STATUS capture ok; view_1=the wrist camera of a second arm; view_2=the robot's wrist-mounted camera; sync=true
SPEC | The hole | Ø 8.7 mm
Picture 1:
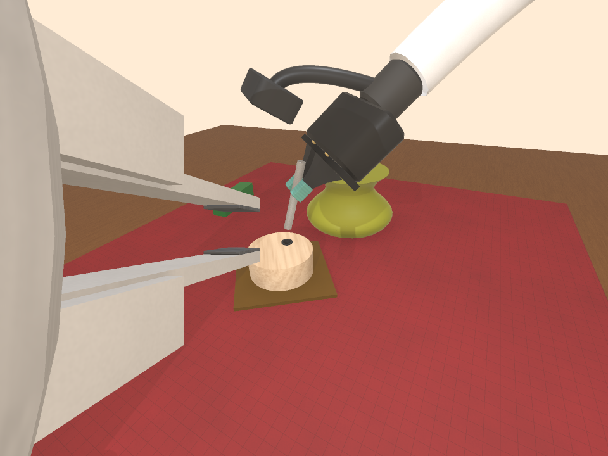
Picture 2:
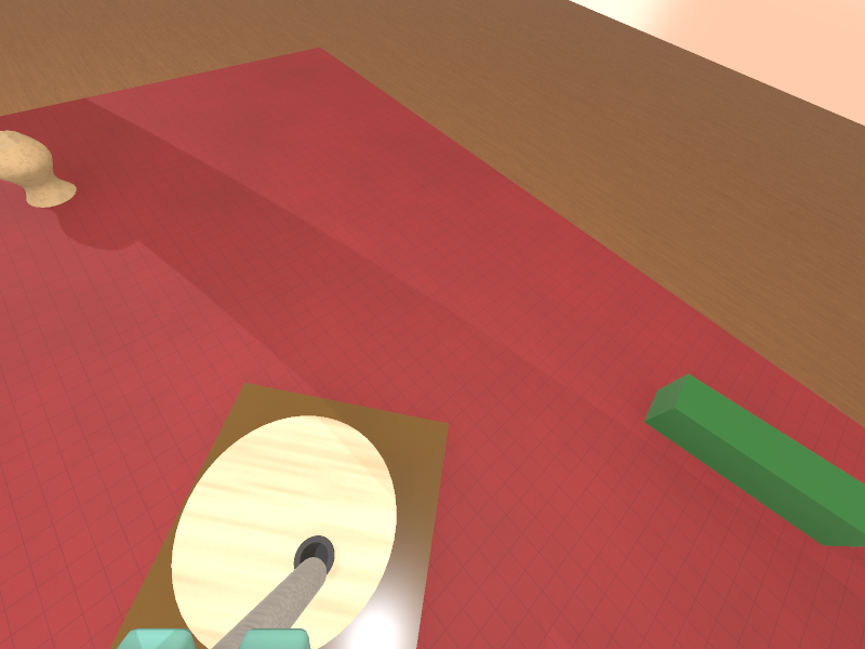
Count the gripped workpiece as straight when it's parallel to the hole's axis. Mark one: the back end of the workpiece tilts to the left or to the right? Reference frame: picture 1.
right

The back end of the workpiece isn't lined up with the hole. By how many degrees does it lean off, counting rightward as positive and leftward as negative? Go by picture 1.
+14°

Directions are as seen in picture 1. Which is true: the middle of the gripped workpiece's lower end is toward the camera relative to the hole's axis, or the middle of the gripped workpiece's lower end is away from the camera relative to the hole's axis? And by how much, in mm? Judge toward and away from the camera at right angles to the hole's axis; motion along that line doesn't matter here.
away, 3.5 mm

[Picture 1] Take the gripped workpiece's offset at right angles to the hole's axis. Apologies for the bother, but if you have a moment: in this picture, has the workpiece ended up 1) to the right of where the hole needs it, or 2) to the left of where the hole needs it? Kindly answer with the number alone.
1

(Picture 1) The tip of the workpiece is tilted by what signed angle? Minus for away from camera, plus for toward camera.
-2°

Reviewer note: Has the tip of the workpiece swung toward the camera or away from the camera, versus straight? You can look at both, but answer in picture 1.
The tip has swung 2° away from the camera.

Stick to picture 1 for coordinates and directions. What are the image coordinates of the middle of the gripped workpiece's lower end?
(287, 227)

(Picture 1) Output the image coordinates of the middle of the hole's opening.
(286, 241)

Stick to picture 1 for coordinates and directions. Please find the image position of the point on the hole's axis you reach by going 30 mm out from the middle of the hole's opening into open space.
(284, 217)

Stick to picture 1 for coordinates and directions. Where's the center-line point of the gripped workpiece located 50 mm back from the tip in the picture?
(296, 185)

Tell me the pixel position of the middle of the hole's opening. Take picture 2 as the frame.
(314, 558)

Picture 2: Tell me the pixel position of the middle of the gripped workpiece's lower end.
(311, 574)

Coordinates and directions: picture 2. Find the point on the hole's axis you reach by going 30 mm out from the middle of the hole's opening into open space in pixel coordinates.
(289, 566)

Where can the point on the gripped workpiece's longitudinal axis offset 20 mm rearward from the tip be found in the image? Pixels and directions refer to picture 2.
(280, 609)

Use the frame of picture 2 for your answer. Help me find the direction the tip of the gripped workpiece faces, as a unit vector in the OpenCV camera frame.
[0.00, 0.32, 0.95]

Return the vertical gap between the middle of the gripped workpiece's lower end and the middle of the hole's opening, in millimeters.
15.5 mm

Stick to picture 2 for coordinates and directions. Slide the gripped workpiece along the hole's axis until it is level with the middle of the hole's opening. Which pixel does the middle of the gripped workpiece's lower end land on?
(321, 569)

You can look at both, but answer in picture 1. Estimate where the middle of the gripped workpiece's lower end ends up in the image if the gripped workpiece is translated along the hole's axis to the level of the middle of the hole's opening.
(288, 239)
